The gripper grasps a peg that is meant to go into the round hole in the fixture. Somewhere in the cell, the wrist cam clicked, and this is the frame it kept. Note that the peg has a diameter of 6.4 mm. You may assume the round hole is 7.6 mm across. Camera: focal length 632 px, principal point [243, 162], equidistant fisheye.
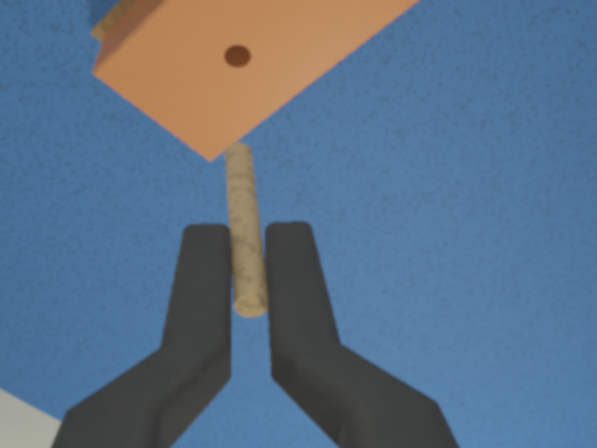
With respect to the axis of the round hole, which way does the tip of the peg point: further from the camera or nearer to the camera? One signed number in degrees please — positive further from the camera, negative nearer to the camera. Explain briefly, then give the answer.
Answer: If it were straight, the peg would be seen about 40° from end-on
It's seen about 34° from end-on
Its back end leans 40 - 34 = 6° nearer to the camera, so its tip points further from the camera
=> 6

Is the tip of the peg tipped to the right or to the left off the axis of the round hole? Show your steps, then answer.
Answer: Tip at [238, 153]
30 mm back along its center line: [245, 238]
If it were straight, that would be at [239, 248]
The difference has a component of 6.5 px to the right
At about 5.0 px/mm, that's 6.5 / 5.0 = 1.3 mm
Its back end leans asin(1.3 / 30) = 2° that way, so its tip points to the left
=> left

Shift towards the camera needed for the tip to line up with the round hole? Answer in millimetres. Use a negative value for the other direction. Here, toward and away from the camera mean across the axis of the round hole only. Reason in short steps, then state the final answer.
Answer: Tip at [238, 153], round hole at [237, 56]
Gap along the axis ≈ 38.7 mm
Pushed straight in, it lands at [237, 66]
Its miss has a component of 10.4 px further from the camera
Scale that way ≈ 3.0 px/mm
Offset = 10.4 / 3.0 = 3.5 mm
=> 3.5
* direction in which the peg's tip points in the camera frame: [-0.06, -0.57, 0.82]
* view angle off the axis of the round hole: 31 deg
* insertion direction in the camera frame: [-0.01, -0.65, 0.76]
